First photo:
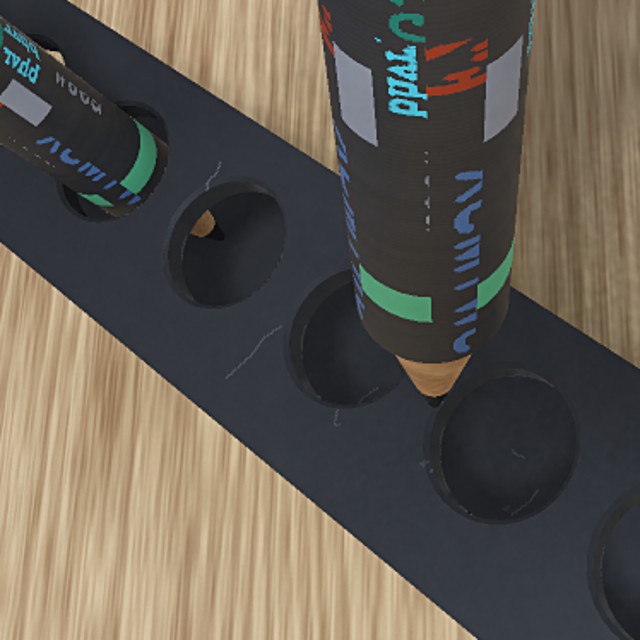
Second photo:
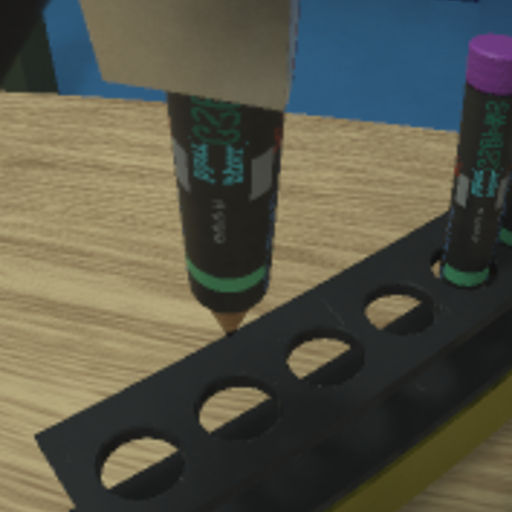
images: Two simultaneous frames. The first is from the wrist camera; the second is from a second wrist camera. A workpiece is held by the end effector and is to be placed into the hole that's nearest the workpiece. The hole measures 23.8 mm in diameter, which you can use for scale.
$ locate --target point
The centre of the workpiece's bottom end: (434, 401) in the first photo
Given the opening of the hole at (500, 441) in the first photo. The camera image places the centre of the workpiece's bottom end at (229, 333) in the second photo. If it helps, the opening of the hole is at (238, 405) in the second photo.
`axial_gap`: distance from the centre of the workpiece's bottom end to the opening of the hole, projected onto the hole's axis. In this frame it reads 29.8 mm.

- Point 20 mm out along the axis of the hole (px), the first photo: (457, 412)
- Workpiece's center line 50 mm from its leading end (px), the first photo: (430, 210)
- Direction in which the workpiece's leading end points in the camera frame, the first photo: [0.04, 0.52, 0.86]
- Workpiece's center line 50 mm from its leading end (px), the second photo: (228, 232)
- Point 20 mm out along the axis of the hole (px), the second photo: (235, 359)
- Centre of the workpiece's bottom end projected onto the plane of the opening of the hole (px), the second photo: (235, 405)
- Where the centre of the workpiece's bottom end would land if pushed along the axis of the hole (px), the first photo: (501, 446)
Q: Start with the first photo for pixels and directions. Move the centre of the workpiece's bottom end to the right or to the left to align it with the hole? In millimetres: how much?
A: 0 mm
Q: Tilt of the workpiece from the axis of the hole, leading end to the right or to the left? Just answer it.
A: Left
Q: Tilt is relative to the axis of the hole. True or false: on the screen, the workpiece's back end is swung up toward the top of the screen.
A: True
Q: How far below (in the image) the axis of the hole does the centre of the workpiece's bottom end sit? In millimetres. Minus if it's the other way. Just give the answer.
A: 1
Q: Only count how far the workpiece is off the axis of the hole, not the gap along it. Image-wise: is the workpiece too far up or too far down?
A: Too far down
